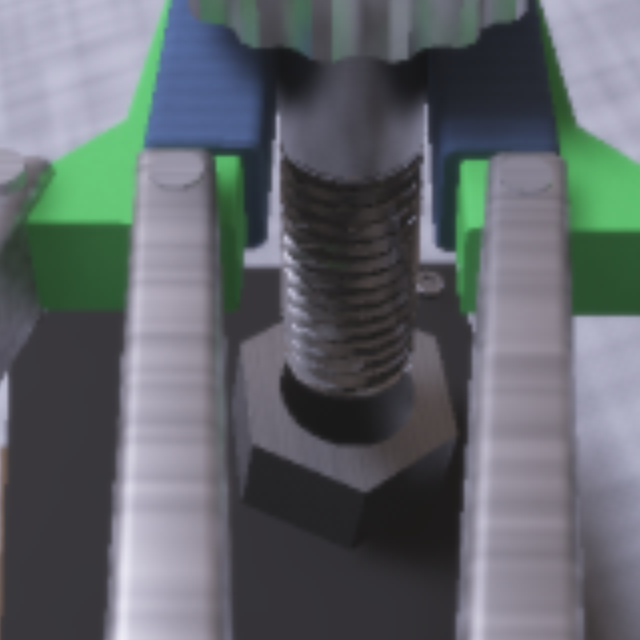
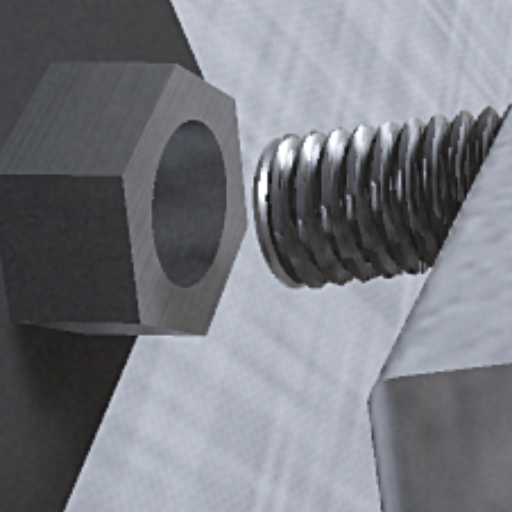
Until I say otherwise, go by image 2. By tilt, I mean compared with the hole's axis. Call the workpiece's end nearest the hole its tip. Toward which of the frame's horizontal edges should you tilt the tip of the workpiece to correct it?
Toward the top edge
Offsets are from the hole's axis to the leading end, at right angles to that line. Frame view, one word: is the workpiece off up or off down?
down
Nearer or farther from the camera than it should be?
nearer
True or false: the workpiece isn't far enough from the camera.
True
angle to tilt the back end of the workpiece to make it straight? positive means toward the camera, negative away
-2°
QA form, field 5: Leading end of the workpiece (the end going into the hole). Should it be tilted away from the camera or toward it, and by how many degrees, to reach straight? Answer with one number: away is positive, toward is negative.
-2°
